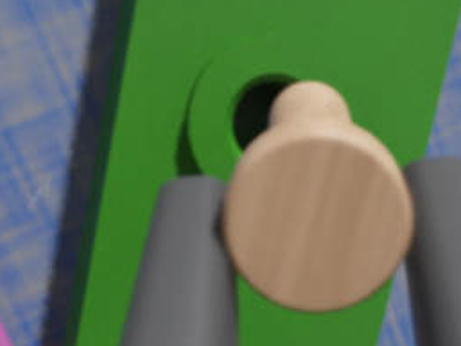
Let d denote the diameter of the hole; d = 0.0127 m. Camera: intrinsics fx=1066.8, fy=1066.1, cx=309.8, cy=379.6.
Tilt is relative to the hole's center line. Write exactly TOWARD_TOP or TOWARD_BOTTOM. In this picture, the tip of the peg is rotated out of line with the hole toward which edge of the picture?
TOWARD_TOP

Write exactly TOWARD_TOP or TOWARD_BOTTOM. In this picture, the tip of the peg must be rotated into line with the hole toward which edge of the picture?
TOWARD_BOTTOM

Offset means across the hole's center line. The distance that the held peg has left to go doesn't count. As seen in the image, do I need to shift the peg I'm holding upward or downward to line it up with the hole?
downward

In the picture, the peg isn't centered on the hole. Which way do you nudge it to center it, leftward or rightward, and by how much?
Leftward, 1.0 mm

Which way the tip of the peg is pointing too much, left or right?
It points too much to the right.
